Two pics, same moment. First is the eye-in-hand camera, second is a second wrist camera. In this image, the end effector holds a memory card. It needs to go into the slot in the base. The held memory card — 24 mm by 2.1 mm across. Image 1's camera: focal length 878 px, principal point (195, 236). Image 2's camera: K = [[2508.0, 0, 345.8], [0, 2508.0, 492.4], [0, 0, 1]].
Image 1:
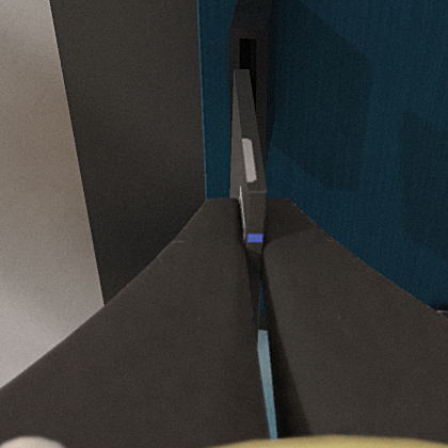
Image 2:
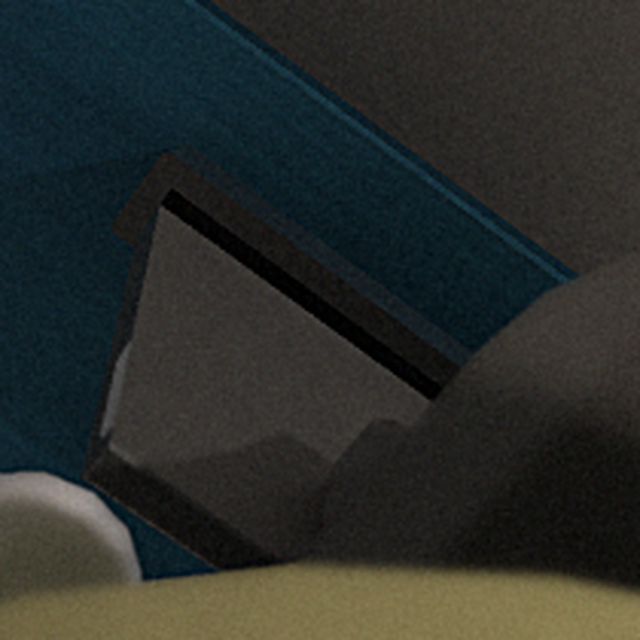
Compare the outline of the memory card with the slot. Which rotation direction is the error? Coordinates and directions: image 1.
Clockwise
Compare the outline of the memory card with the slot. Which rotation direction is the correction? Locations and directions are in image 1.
Counterclockwise
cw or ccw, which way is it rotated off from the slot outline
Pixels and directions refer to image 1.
cw
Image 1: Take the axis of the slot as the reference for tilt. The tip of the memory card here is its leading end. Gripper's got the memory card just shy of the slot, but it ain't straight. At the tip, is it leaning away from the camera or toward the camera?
Away
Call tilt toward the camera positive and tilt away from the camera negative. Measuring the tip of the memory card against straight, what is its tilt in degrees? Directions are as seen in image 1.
-11.9°
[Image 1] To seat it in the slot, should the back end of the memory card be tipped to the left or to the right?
left
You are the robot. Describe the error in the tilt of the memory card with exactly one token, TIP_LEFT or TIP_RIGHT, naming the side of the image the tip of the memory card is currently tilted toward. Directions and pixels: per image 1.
TIP_LEFT
